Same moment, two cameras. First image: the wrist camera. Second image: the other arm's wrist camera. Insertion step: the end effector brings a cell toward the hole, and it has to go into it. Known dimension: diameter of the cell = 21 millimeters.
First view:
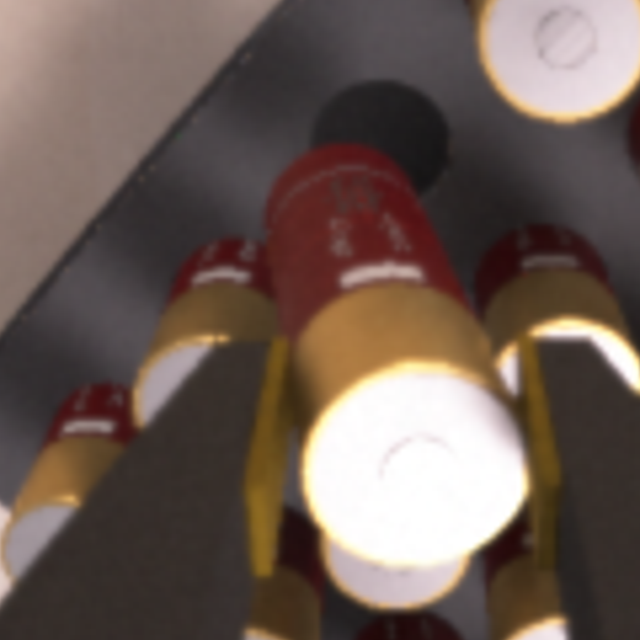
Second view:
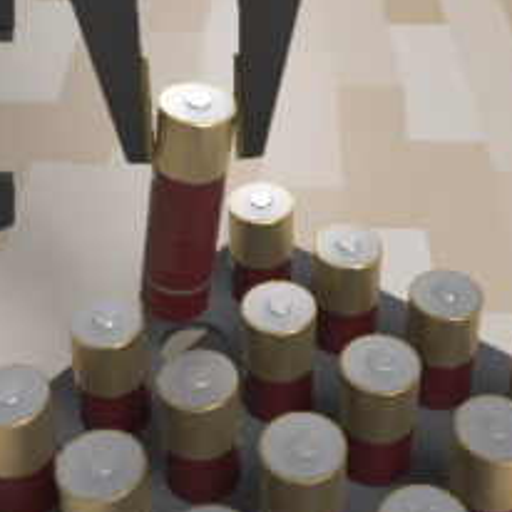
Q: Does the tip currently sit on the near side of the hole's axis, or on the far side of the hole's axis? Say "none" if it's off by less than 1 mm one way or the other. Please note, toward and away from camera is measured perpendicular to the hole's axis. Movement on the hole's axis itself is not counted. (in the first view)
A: Far side
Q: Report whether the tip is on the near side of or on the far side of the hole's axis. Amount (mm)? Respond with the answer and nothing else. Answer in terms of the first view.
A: 3.4 mm to the far side
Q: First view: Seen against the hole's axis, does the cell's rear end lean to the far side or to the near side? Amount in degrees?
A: 1° to the near side
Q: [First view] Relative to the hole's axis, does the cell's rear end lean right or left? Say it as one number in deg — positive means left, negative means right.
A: -8
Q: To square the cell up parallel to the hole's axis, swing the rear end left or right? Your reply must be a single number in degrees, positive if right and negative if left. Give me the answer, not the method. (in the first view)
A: -8
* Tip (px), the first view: (340, 216)
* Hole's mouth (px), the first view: (380, 148)
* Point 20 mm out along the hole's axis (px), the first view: (378, 190)
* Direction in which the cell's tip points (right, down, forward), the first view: [-0.12, -0.46, 0.88]
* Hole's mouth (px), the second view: (194, 344)
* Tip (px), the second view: (173, 299)
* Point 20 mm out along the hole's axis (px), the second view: (191, 297)
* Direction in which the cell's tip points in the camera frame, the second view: [-0.14, 0.85, 0.51]
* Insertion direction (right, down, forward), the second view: [0.00, 0.85, 0.53]
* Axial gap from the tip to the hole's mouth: 22.4 mm
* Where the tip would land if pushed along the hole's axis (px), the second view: (177, 352)
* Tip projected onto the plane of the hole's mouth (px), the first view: (347, 167)
